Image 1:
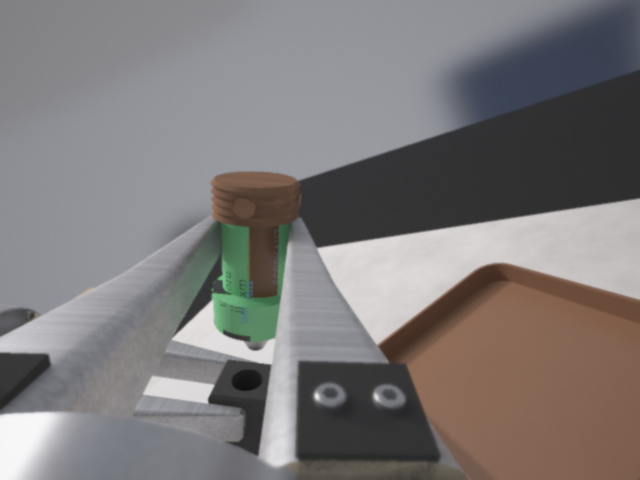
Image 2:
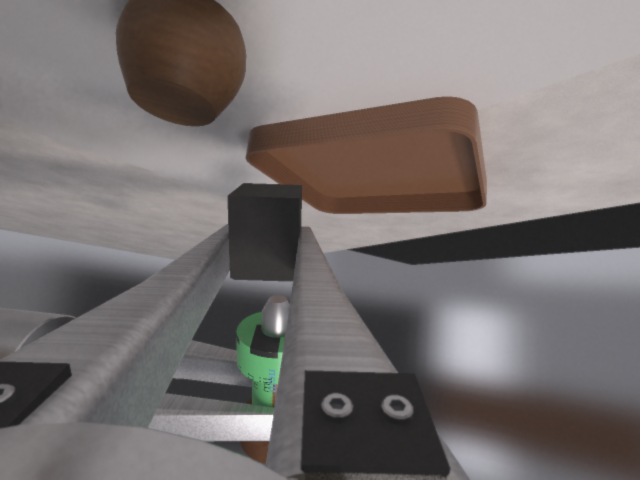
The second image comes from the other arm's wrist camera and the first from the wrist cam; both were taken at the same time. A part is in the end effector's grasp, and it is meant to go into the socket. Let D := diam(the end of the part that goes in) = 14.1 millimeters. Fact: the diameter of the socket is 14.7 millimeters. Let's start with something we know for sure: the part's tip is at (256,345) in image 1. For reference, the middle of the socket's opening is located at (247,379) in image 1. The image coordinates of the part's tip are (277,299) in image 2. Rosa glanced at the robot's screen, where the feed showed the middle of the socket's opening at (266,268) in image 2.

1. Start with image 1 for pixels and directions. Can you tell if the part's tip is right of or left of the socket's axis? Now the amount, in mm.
right, 4.1 mm
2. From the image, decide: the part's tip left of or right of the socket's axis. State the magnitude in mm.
right, 4.1 mm
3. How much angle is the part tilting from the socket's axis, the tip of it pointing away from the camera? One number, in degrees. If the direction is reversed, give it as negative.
0.9
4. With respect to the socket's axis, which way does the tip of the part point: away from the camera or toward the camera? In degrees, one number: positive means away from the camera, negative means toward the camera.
0.9
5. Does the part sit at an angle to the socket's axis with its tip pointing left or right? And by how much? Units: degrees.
right, 0.2°
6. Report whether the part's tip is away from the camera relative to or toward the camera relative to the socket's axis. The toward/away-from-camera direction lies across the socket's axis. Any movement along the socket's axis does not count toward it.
away
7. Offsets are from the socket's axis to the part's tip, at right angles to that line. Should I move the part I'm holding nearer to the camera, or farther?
I should move it nearer.
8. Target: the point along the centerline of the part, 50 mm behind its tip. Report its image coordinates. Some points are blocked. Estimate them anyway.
(256,244)
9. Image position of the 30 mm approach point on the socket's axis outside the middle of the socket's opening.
(246,323)
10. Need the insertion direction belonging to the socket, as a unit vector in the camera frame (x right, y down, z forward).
[-0.06, 0.94, 0.32]
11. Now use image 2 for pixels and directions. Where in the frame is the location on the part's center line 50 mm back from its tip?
(275,391)
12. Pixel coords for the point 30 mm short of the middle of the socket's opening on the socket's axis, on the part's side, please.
(266,330)
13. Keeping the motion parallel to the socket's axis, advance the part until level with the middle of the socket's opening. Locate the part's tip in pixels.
(278,266)
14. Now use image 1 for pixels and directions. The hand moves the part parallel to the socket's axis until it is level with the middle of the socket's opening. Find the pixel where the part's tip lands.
(256,373)
